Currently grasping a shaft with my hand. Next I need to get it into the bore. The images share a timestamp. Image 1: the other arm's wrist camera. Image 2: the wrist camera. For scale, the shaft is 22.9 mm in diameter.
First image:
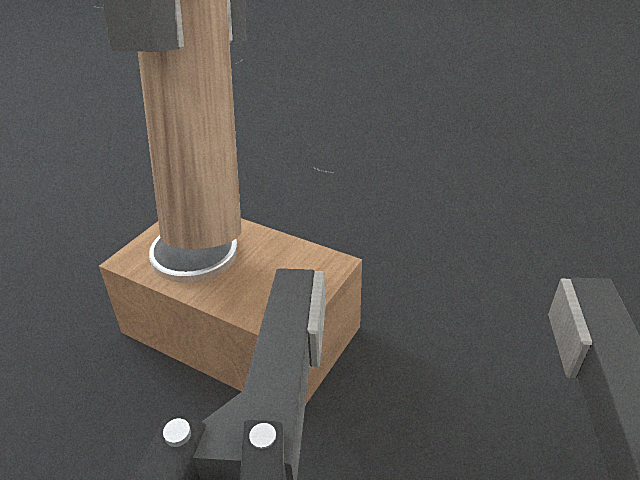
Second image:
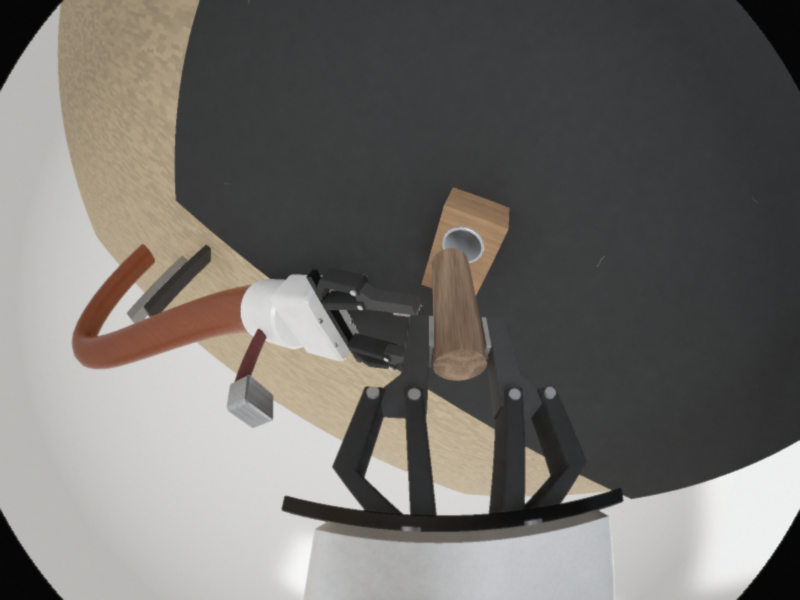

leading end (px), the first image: (201, 233)
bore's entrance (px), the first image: (193, 246)
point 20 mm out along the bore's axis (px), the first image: (181, 191)
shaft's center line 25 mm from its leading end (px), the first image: (193, 147)
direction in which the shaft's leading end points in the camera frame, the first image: [0.01, 0.93, 0.38]
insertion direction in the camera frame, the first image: [0.02, 0.79, 0.62]
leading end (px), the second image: (450, 263)
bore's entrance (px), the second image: (462, 246)
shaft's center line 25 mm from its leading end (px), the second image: (453, 289)
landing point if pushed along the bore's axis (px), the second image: (453, 254)
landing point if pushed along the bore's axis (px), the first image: (206, 261)
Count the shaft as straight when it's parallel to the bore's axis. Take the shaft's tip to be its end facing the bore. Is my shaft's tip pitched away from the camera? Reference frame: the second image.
Yes.
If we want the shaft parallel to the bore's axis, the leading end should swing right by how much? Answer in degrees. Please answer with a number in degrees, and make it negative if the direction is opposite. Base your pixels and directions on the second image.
+14
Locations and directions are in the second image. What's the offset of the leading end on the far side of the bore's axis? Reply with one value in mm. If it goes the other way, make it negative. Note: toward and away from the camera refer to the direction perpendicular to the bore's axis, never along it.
+8.2
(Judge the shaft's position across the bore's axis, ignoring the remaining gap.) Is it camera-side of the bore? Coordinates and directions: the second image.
No.
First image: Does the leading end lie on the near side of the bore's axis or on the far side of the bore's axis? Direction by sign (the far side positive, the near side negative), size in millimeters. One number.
-8.5
